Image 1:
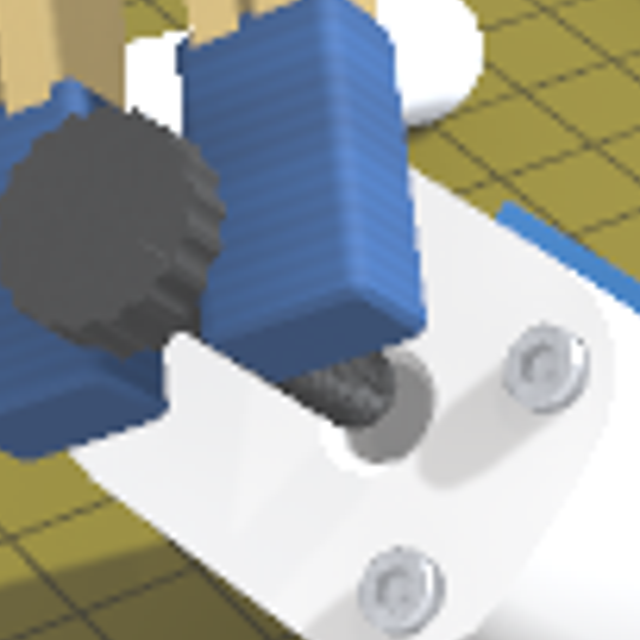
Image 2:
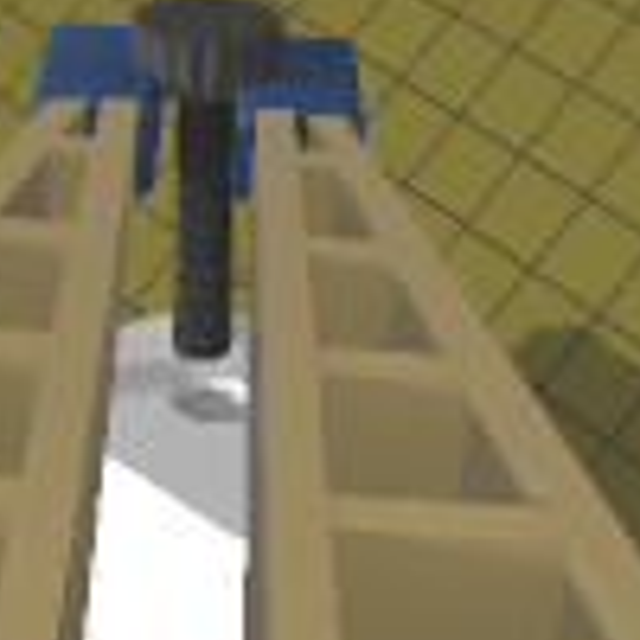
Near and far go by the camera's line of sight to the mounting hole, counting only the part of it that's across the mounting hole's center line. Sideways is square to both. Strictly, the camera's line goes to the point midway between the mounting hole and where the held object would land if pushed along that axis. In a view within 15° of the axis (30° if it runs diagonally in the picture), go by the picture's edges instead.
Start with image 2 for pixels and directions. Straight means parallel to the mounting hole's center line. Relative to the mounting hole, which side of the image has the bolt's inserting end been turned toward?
Right
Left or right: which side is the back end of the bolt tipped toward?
Left
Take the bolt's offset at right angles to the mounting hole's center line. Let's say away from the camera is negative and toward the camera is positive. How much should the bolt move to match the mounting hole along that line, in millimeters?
+0.6 mm
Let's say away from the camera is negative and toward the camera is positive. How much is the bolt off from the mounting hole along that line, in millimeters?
-0.6 mm
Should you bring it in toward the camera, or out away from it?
In toward the camera
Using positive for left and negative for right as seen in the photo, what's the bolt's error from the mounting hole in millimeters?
+1.4 mm
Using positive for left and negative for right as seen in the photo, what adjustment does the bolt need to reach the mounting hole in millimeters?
-1.4 mm
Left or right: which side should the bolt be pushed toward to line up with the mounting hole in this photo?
right
